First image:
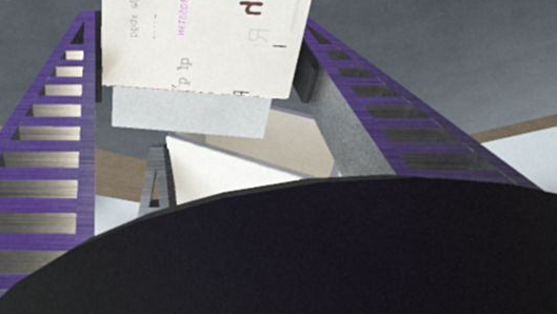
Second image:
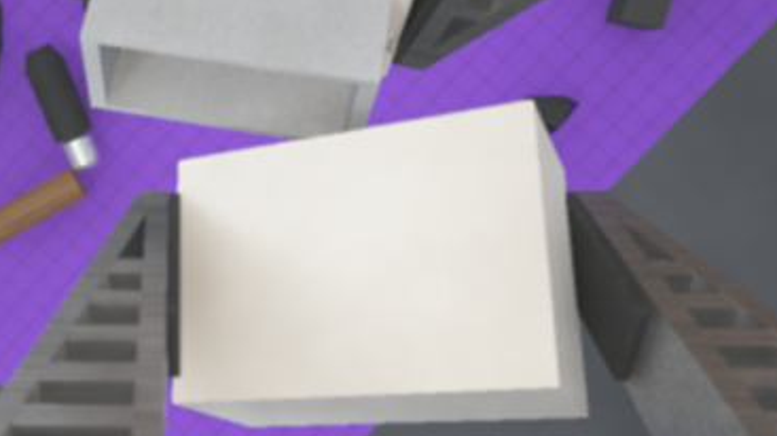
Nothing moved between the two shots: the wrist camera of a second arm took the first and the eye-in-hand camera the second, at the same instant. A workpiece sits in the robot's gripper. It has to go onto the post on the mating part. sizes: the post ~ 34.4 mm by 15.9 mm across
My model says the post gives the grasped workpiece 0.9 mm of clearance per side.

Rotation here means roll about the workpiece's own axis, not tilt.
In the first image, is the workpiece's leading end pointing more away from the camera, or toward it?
toward
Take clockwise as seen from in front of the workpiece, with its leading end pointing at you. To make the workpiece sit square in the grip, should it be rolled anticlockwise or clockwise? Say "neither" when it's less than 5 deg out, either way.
anticlockwise
